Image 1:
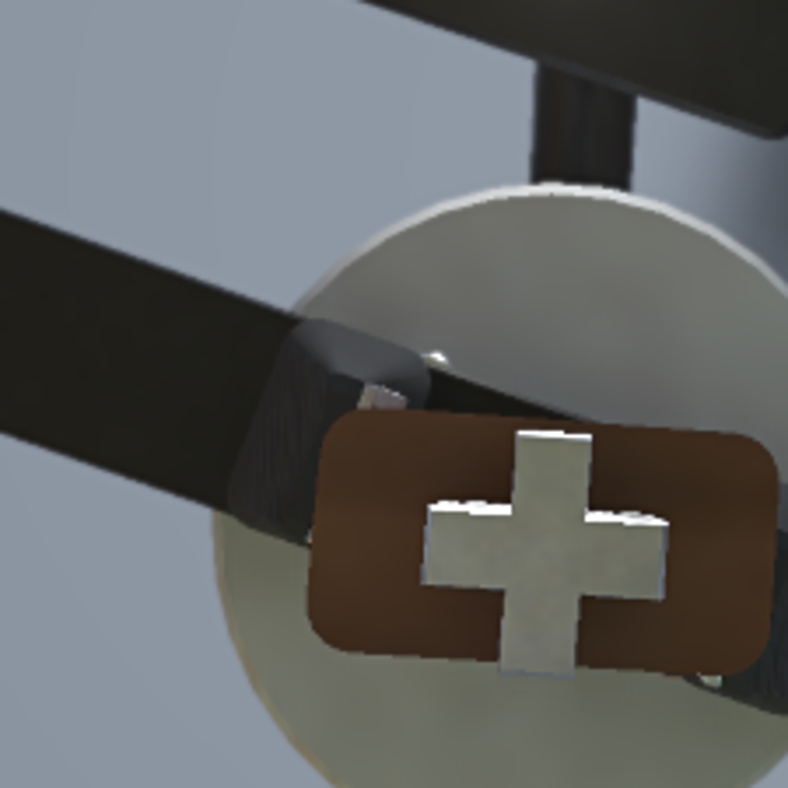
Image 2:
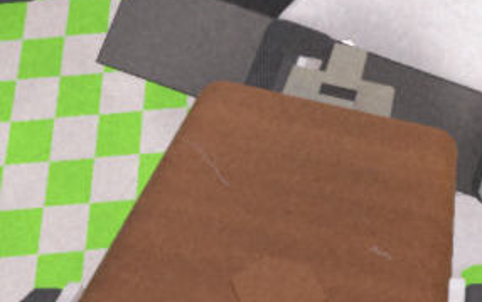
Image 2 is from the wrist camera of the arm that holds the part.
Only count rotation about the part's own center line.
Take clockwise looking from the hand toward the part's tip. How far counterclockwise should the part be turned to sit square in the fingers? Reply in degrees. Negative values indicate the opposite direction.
15
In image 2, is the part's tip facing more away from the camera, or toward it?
away
